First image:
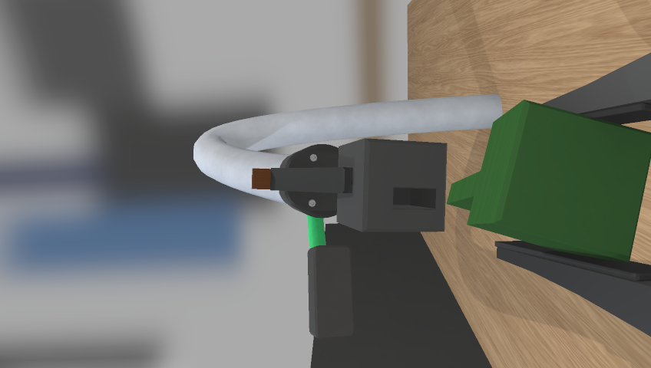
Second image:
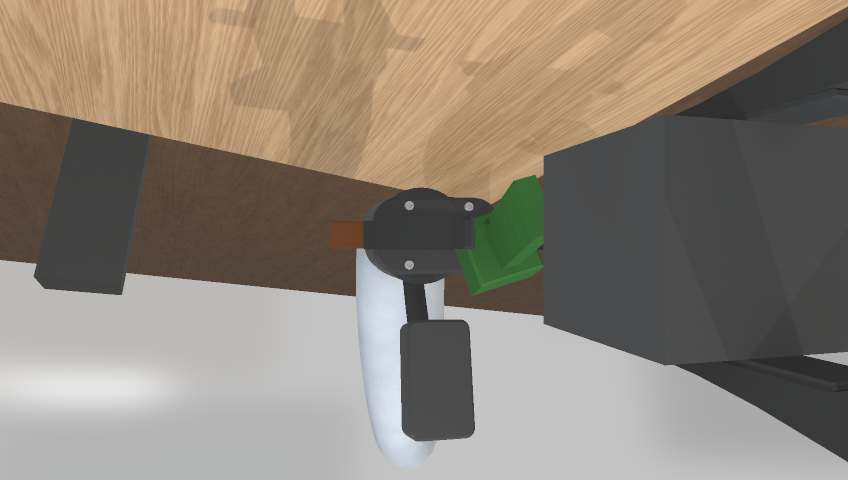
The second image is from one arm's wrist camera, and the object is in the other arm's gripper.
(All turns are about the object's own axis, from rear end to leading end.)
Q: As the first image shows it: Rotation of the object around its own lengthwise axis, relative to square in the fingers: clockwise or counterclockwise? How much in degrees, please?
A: clockwise, 14.6°
